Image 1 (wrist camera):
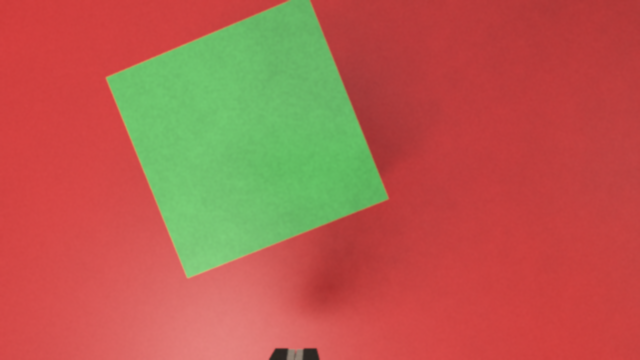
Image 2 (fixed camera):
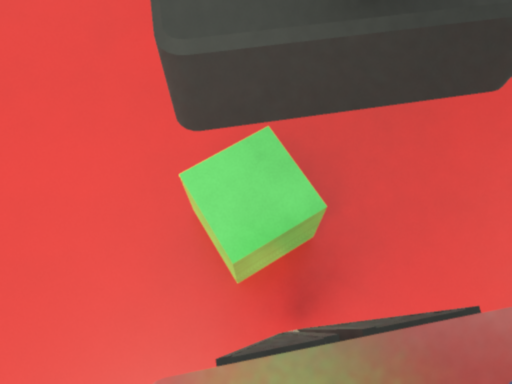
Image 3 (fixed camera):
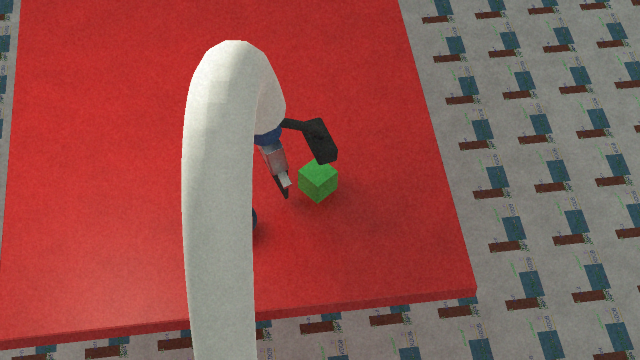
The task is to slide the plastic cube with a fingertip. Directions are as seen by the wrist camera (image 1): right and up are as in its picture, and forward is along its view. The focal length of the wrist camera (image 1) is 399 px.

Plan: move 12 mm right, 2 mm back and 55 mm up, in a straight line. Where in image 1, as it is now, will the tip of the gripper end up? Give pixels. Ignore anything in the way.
(341, 146)

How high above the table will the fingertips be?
16 mm

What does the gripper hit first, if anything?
The plastic cube

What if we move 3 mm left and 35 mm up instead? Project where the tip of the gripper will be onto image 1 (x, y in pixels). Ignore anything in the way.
(284, 222)

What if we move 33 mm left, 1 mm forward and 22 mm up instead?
(171, 273)

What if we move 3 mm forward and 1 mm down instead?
(297, 353)
